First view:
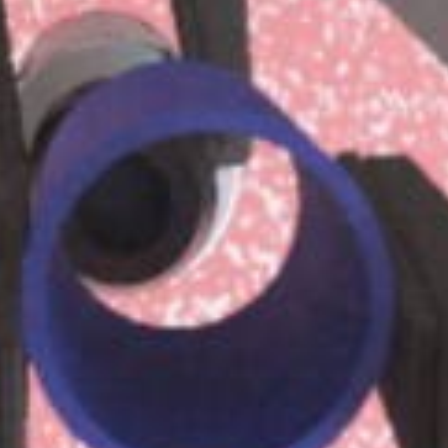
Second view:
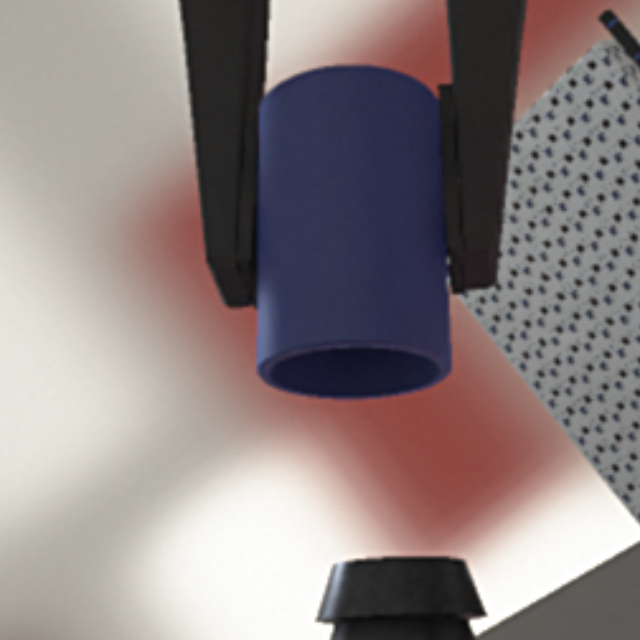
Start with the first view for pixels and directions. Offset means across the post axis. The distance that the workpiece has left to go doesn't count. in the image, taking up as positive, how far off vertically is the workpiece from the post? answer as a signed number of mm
+3 mm

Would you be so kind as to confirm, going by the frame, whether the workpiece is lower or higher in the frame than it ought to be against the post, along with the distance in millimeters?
Higher, 3 mm

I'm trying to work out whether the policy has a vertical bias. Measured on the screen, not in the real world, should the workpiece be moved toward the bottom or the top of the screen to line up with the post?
Bottom

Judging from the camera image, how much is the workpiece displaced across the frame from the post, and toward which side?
4 mm toward the right

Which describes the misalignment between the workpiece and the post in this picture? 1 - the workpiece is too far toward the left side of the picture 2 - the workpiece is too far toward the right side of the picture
2
